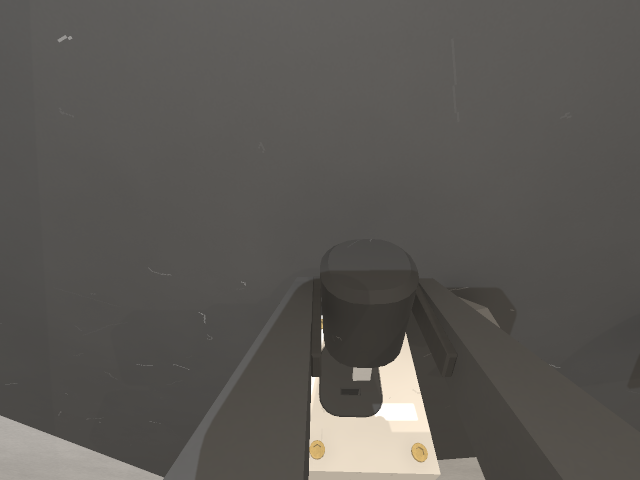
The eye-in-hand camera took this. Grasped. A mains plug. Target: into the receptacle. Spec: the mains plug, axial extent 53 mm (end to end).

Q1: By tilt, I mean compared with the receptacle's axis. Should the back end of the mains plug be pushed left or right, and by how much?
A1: Right, 2°
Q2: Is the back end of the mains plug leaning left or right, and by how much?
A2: Left, 2°
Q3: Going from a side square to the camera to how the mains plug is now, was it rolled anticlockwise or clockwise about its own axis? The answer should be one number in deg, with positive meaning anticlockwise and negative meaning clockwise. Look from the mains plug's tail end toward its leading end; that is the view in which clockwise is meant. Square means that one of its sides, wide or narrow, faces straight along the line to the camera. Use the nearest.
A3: +11
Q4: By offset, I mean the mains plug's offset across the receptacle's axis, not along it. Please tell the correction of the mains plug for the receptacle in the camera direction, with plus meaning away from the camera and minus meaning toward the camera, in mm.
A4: -1.1 mm
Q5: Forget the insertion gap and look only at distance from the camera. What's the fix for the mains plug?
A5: Move it toward the camera.
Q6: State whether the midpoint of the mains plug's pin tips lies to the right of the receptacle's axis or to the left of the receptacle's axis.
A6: Right
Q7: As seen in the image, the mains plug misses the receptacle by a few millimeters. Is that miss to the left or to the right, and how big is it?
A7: To the right, 3.0 mm
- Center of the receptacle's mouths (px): [349, 375]
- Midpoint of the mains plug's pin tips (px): [359, 362]
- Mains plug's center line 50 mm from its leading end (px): [367, 269]
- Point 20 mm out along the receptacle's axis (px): [353, 348]
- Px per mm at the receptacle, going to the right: 2.5
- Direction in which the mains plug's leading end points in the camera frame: [0.04, 0.78, 0.62]
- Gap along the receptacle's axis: 9.3 mm
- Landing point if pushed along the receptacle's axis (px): [357, 374]
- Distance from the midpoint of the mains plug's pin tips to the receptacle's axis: 3.2 mm
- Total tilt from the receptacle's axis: 2°
